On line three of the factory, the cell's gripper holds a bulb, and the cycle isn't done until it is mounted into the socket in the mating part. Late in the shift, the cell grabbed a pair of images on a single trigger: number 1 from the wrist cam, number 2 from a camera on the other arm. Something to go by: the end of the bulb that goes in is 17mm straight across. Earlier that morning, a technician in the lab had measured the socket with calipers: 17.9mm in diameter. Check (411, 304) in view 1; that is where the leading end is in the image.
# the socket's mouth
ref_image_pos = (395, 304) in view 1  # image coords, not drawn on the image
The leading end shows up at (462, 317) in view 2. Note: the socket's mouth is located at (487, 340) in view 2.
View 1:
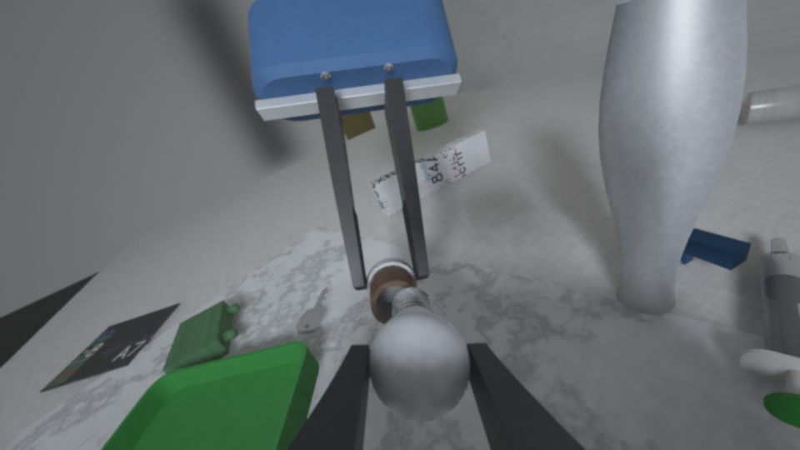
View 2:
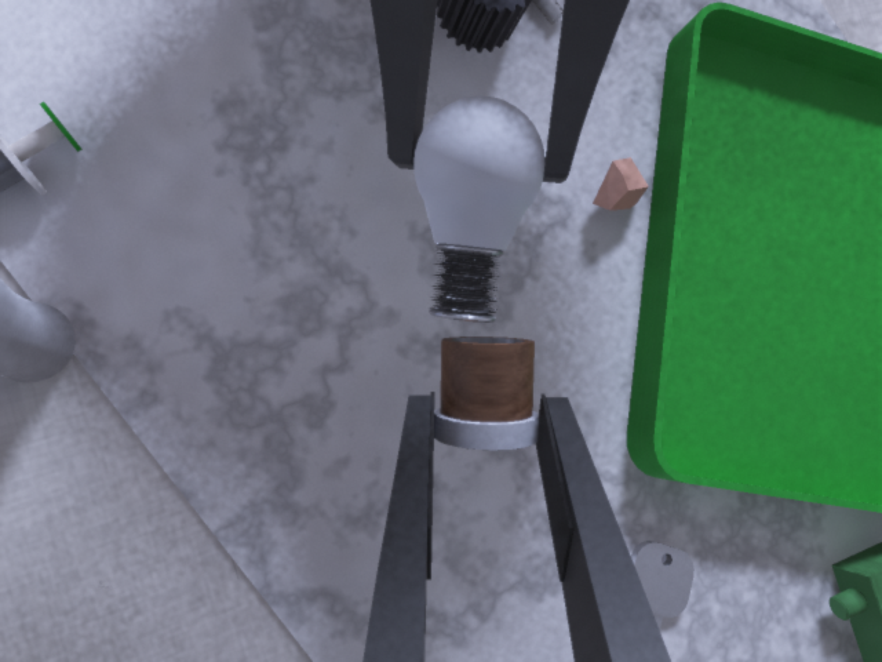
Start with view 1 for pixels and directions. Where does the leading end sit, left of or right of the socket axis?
Right

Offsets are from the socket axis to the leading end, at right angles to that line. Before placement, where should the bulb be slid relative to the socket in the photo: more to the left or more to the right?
It should be slid more to the left.

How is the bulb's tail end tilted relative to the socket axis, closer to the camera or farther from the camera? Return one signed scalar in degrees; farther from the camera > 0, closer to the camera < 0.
-2.6

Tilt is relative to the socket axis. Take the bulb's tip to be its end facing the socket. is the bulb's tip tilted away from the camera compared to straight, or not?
yes

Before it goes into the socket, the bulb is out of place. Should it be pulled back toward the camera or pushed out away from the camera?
Pushed out

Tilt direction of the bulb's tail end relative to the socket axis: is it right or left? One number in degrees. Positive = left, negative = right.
5.0

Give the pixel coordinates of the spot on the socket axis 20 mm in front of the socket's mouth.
(401, 331)

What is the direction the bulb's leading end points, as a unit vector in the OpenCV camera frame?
[0.00, -0.24, 0.97]

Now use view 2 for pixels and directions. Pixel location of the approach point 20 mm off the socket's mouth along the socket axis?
(489, 257)

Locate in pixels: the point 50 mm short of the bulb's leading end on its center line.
(486, 104)

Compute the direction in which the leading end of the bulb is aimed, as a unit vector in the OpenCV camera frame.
[-0.11, 0.99, 0.11]

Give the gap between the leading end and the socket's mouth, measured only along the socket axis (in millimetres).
5.5 mm

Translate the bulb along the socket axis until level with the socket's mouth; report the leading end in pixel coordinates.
(461, 340)

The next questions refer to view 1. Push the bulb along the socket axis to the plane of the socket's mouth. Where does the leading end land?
(409, 297)

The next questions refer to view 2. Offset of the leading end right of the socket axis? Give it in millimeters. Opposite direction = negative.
-6.4

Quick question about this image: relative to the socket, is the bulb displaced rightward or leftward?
It's displaced leftward.
